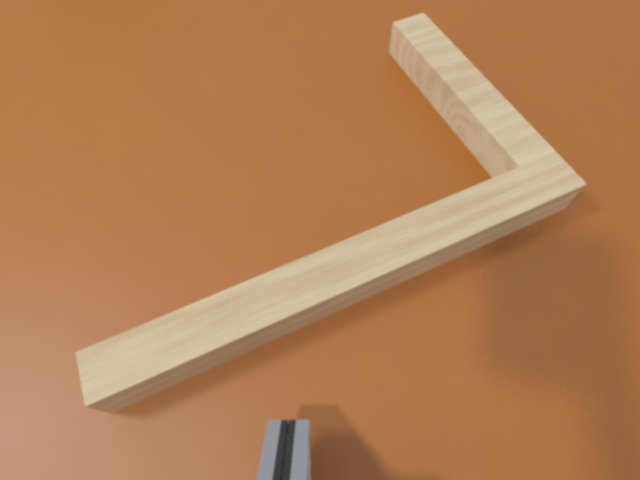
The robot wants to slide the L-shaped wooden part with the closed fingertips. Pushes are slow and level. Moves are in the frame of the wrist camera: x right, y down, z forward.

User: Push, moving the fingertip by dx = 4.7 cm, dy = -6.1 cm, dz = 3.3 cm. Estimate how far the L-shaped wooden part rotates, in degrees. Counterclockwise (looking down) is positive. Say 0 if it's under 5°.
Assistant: 0

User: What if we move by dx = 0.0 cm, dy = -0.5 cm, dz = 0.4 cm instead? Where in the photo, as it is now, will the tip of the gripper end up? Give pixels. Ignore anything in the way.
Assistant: (291, 424)

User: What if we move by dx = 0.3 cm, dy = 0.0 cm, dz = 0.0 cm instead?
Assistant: (302, 450)
